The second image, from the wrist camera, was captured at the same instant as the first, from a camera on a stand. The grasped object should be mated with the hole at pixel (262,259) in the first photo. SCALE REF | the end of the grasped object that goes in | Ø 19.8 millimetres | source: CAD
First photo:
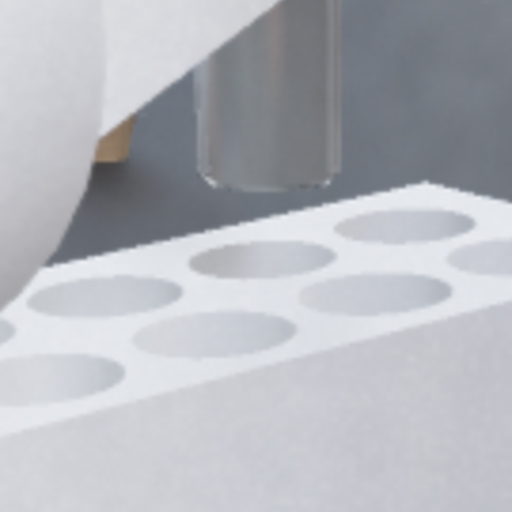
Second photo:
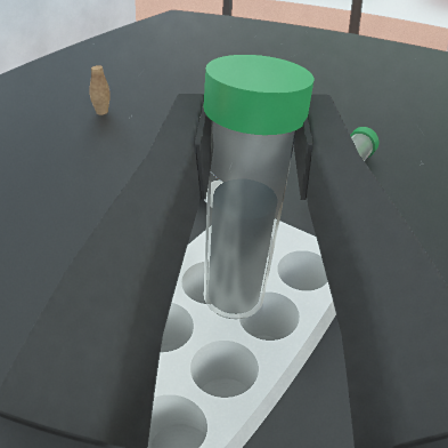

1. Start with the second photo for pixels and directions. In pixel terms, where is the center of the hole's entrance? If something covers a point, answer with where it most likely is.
(209, 281)

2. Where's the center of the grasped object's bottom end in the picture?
(233, 296)

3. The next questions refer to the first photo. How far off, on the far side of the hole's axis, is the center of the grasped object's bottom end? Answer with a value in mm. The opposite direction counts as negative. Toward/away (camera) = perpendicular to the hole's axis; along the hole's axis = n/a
-22

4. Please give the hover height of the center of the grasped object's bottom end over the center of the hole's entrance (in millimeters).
18 mm

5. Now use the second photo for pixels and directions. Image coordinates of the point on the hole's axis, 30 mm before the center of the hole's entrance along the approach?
(207, 228)

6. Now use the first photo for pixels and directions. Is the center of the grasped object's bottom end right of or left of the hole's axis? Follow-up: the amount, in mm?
Right, 2 mm

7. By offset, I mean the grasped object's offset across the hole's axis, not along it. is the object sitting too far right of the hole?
yes

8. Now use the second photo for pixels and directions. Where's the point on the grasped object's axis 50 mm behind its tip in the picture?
(248, 175)

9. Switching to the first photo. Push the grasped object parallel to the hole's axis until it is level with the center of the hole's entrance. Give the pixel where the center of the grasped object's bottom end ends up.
(277, 297)

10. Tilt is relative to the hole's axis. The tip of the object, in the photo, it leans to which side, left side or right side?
left

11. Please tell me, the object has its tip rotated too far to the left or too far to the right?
Too far to the left.

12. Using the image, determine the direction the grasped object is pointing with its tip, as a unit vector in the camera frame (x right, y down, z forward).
[-0.03, 0.92, 0.39]

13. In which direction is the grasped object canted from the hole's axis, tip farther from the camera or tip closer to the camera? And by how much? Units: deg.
0 deg

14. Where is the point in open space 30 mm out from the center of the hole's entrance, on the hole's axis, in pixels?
(247, 61)

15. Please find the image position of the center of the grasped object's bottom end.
(268, 177)

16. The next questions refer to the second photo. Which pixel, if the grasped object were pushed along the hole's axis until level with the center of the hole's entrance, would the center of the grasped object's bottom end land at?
(233, 324)

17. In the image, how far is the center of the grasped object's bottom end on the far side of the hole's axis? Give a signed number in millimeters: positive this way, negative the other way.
-21
